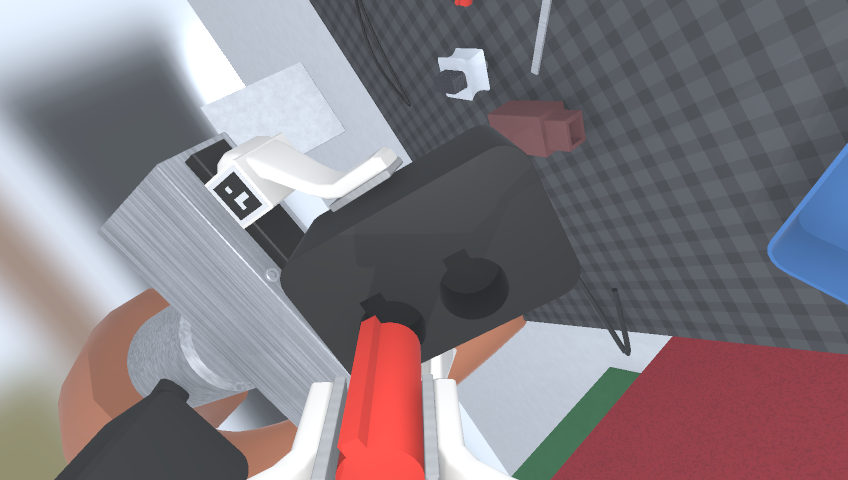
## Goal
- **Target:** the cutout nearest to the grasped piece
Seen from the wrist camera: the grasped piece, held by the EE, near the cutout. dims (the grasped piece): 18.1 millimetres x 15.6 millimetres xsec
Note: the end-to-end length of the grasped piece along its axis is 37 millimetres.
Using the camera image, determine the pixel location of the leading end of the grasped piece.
(390, 348)

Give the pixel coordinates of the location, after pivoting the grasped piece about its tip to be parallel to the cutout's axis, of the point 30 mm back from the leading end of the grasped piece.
(382, 445)

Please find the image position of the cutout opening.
(392, 330)

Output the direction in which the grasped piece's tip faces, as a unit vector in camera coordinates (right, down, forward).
[-0.03, -0.38, 0.92]

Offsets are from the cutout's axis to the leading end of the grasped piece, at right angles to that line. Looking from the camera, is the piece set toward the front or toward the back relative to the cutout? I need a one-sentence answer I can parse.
It is set toward the back.

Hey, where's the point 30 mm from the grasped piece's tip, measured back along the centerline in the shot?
(382, 445)

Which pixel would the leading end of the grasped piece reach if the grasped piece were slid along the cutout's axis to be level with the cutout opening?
(390, 337)

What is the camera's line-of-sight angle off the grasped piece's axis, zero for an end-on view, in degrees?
37°
